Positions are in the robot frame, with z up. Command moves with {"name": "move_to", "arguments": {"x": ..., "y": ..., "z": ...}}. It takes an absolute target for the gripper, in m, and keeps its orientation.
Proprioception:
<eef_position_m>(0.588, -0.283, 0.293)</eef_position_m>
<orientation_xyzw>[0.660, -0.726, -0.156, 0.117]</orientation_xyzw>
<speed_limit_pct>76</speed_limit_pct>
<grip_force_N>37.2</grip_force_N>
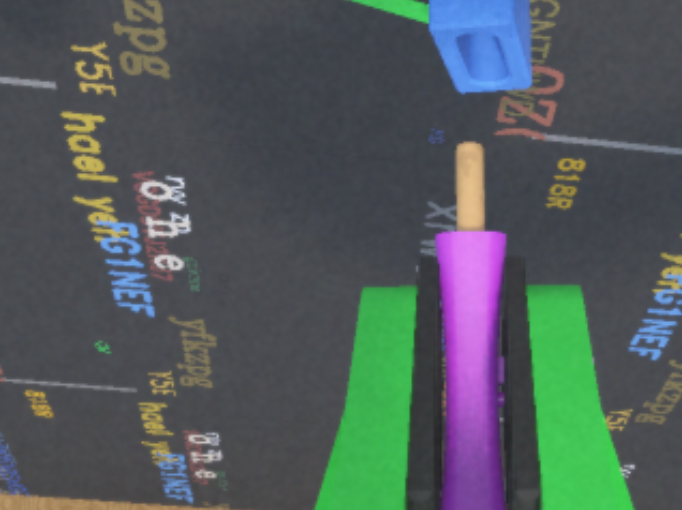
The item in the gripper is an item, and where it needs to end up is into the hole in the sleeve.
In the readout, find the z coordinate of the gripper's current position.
0.293 m
